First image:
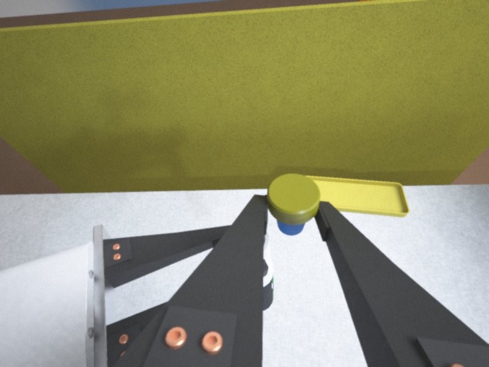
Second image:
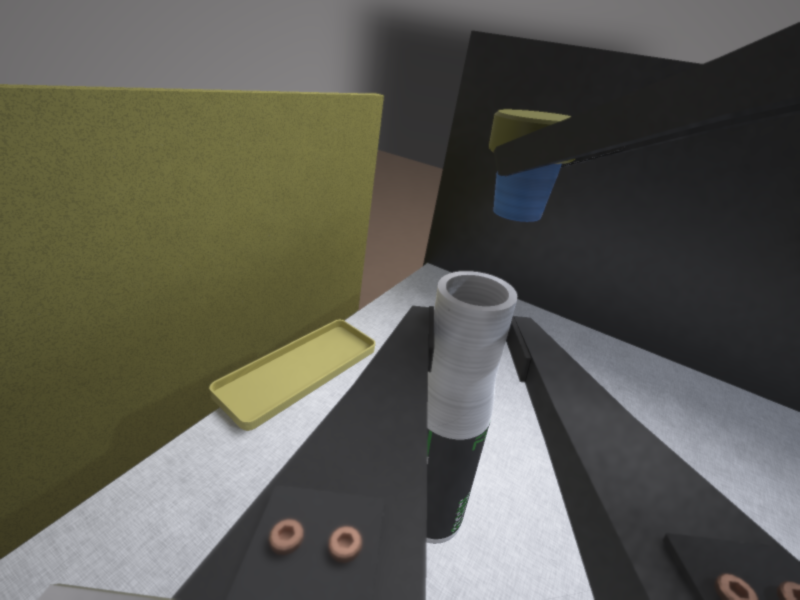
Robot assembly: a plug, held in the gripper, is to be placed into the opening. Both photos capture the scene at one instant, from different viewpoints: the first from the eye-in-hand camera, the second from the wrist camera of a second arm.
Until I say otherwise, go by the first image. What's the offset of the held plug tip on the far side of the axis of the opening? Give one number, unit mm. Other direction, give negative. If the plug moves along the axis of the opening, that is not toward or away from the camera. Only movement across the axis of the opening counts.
-0.8
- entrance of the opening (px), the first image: [250, 238]
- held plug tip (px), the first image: [290, 224]
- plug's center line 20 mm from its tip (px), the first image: [292, 204]
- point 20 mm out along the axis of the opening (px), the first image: [248, 222]
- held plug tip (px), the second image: [516, 213]
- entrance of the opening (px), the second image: [477, 289]
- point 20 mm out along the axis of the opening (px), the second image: [488, 231]
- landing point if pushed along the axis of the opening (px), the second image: [505, 262]
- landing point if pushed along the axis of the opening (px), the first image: [289, 239]
